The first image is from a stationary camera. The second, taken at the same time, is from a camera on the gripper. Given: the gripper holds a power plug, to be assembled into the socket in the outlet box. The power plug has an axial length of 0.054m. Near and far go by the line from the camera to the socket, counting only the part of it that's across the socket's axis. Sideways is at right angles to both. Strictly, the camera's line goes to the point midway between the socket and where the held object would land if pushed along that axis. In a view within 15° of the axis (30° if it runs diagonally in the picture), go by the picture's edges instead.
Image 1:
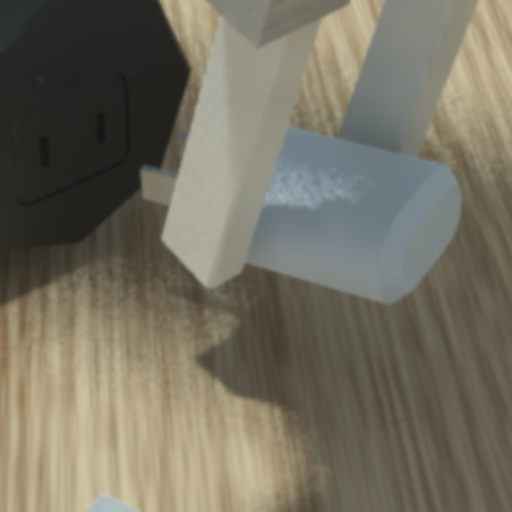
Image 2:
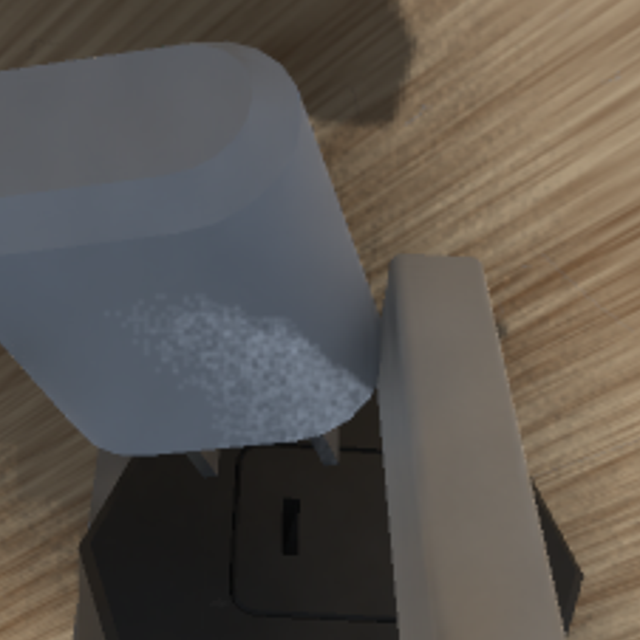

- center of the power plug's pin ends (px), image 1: [160, 164]
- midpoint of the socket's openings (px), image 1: [72, 139]
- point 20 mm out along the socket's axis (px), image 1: [137, 188]
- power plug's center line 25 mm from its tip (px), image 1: [280, 196]
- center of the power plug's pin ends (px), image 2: [272, 444]
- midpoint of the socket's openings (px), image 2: [347, 529]
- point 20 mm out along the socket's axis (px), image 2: [380, 444]
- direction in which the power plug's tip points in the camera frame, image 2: [0.19, 0.58, 0.79]
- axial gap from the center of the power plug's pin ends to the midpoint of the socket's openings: 13.6 mm
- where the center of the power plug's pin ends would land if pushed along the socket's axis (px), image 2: [258, 501]
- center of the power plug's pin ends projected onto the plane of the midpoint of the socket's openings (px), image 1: [117, 132]
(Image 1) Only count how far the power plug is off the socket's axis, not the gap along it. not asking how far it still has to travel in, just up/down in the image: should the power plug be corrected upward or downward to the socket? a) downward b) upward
a
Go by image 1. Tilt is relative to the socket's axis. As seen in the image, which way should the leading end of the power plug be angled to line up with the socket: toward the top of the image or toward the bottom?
top
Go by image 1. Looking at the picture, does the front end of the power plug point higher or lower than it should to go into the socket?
lower
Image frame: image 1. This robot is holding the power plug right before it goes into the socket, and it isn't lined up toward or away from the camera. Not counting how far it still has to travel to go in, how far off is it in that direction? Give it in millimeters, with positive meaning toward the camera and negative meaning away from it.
-8.5 mm
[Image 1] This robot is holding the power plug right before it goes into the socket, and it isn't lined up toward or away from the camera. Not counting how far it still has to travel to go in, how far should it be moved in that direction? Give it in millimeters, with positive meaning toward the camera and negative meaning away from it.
+8.5 mm
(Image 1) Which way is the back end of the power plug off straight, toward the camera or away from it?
Away from the camera, by 11°.
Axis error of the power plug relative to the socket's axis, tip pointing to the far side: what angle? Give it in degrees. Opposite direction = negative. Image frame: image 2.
+10
